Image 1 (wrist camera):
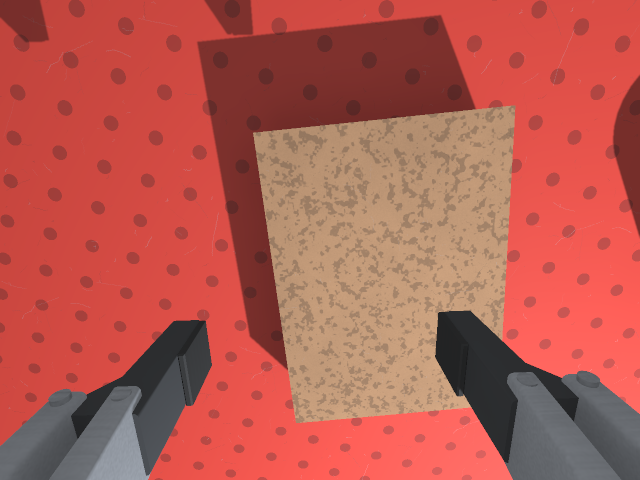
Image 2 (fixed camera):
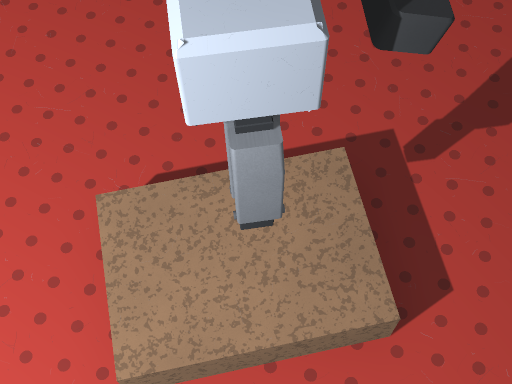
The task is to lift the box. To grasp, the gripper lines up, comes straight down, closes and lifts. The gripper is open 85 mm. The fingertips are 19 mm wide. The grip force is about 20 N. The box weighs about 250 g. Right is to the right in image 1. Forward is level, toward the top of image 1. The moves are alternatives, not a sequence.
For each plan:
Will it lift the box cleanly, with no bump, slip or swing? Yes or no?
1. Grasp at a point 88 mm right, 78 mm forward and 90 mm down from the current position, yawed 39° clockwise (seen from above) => No
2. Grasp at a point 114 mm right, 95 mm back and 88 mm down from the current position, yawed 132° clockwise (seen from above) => No
